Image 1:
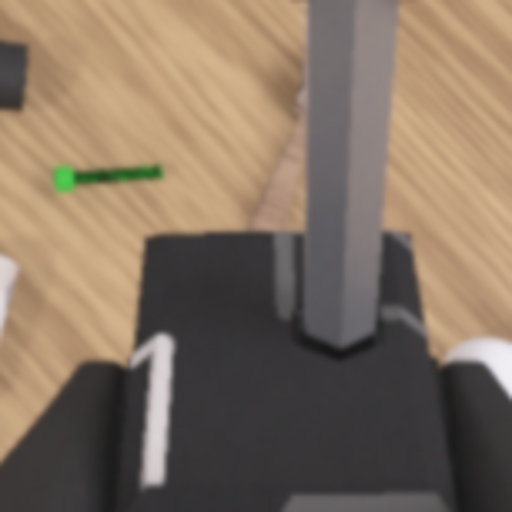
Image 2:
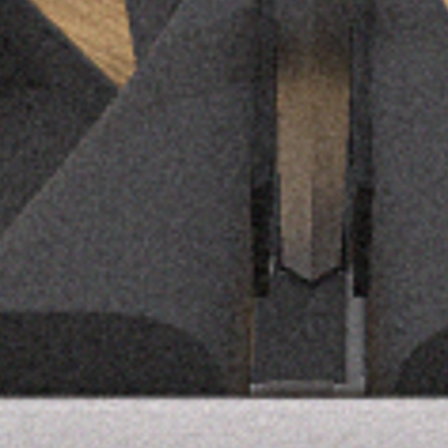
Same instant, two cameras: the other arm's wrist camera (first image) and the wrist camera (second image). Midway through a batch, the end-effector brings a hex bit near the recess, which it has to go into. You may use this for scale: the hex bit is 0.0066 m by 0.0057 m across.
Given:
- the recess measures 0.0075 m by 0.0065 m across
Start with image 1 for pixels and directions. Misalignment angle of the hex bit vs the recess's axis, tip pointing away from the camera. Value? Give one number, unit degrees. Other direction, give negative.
11.9

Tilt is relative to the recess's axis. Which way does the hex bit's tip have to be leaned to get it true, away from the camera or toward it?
Toward

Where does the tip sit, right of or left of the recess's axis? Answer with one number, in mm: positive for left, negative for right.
0

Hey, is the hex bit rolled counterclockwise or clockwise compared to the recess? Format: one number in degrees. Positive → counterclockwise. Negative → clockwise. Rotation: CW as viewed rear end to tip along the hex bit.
0.0

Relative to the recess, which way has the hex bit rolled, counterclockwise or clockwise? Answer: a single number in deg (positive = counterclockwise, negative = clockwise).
0.0
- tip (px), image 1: (339, 318)
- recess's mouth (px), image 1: (337, 325)
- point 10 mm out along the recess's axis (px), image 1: (340, 231)
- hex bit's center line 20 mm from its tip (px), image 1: (345, 153)
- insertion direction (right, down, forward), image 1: [0.00, 0.80, 0.60]
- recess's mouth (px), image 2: (312, 249)
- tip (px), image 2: (311, 249)
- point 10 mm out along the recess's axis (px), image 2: (311, 231)
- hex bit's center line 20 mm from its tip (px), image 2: (312, 165)
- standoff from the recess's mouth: 1 mm
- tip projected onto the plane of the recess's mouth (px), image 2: (311, 250)
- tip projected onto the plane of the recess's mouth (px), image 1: (338, 324)
